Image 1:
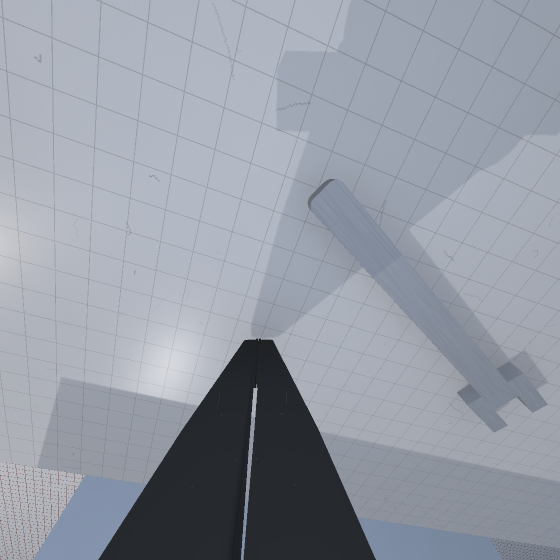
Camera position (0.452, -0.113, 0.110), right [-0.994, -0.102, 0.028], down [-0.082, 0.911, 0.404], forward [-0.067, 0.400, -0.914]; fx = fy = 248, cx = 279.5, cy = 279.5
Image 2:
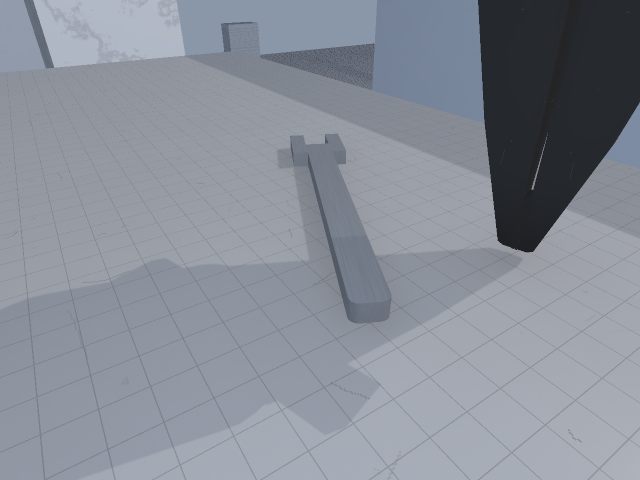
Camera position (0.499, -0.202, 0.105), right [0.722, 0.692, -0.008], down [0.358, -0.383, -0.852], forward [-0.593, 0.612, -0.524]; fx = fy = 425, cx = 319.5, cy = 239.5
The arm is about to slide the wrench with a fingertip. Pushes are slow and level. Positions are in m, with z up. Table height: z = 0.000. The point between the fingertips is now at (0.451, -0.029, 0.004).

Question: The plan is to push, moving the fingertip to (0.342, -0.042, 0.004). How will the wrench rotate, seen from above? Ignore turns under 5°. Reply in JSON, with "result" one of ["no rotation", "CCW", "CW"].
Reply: {"result": "no rotation"}
